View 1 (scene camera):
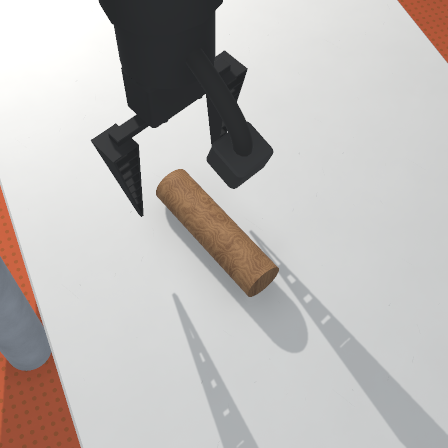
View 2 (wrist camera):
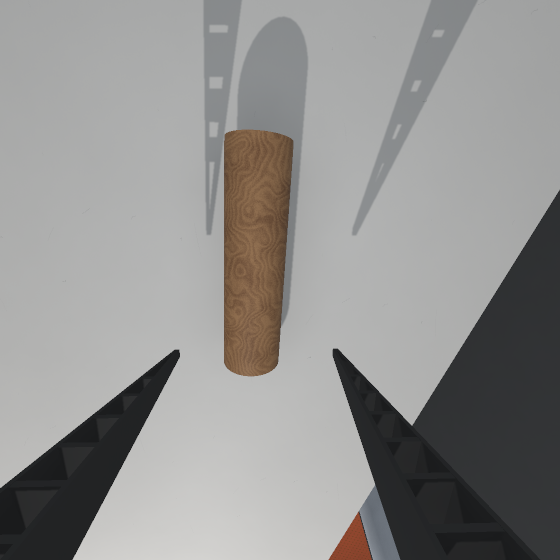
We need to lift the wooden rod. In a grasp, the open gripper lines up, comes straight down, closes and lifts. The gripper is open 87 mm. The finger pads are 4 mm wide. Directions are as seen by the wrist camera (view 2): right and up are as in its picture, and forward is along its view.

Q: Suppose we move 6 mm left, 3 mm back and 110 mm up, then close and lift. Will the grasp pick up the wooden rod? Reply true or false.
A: true
